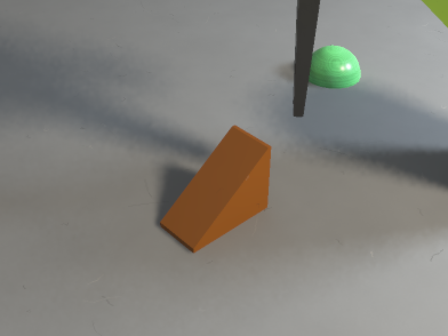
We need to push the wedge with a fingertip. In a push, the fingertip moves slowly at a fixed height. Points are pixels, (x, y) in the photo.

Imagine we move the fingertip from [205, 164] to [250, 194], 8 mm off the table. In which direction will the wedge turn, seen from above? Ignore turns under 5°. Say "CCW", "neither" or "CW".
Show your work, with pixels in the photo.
In the photo, it goes mostly right.
The center of mass is at [225, 190]. Projected to the push's height, it's at [225, 199].
The push's line passes above the center of mass.
Pushing right, above the center of mass, turns it clockwise.
Answer: CW
